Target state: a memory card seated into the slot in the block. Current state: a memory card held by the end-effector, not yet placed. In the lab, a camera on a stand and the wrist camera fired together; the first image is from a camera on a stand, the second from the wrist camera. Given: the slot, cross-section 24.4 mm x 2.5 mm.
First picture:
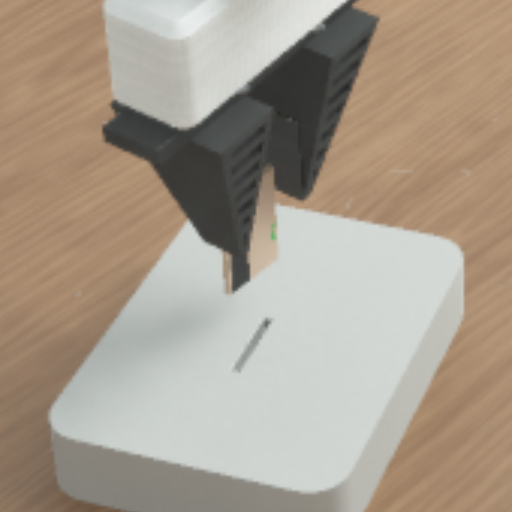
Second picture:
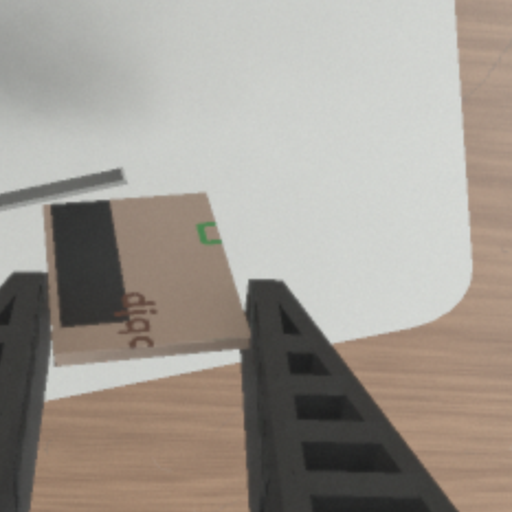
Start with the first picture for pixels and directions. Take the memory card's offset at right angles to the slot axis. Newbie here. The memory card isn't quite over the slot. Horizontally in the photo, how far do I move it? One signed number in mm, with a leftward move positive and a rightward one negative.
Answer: +1 mm

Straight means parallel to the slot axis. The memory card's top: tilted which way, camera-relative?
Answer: Away from the camera.

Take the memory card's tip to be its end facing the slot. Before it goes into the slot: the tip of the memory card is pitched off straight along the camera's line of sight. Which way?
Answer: Toward the lens

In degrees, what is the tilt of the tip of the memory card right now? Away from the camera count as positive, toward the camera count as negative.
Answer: -6°

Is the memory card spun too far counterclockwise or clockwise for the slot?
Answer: Clockwise

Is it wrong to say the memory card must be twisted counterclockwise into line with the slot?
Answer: No

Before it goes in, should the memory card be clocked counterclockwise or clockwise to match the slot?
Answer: counterclockwise

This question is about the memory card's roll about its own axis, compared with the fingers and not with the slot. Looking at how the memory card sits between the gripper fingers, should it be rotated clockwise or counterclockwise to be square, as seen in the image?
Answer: Clockwise

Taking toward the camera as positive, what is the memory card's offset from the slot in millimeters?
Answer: -14 mm

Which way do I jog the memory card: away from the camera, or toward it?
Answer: toward

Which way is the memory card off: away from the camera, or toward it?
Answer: away
